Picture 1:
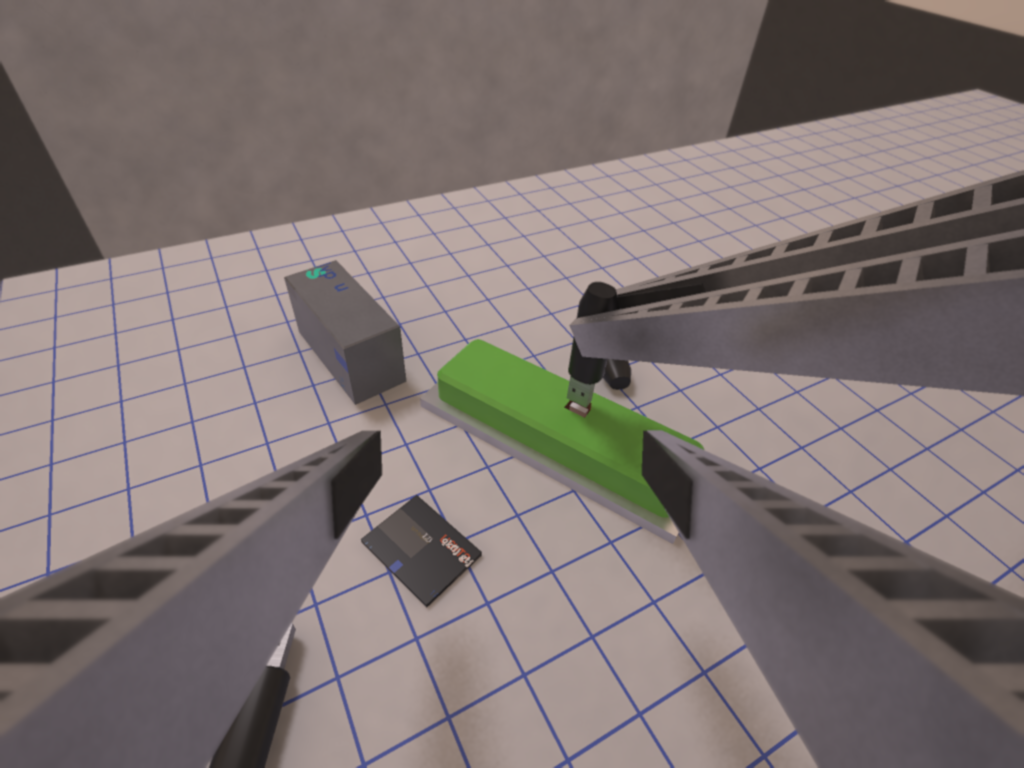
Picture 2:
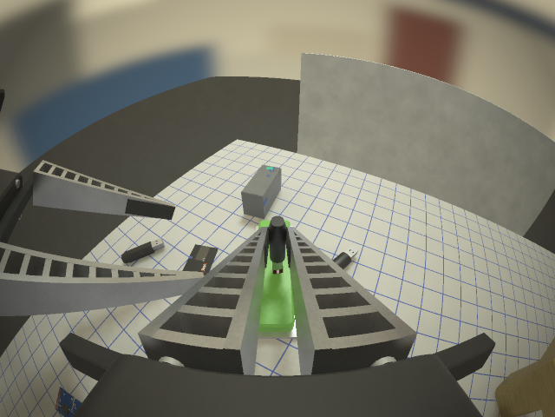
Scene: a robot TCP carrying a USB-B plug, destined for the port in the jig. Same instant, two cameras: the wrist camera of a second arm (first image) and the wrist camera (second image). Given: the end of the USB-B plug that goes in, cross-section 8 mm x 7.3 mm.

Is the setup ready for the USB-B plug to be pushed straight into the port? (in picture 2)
Yes. It's lined up and straight, so guide it straight in.

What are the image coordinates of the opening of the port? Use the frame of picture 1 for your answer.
(579, 406)

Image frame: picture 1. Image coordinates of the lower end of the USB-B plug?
(580, 397)

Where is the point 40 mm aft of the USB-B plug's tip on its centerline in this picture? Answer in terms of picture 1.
(598, 308)

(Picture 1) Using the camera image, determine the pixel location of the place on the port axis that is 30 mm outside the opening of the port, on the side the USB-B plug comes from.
(591, 344)

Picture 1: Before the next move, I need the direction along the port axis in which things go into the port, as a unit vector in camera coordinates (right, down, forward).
[-0.05, 0.71, 0.70]

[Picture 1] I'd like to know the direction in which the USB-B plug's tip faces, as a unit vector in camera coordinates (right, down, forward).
[-0.05, 0.71, 0.70]

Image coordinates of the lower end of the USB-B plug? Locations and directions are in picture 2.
(277, 265)

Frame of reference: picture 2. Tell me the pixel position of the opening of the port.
(277, 269)

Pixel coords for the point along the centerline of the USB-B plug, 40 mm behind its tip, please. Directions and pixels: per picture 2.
(277, 229)

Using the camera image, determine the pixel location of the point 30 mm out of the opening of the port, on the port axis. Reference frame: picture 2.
(277, 244)

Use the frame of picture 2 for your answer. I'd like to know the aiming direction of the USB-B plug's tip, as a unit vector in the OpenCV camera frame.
[0.00, 0.74, 0.67]

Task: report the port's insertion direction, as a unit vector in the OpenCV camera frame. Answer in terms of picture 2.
[0.00, 0.75, 0.67]

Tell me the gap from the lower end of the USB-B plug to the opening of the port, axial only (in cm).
0.49 cm

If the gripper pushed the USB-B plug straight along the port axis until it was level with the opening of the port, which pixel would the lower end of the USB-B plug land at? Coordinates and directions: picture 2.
(277, 269)

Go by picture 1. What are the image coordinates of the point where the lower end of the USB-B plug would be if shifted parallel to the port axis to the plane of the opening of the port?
(579, 406)
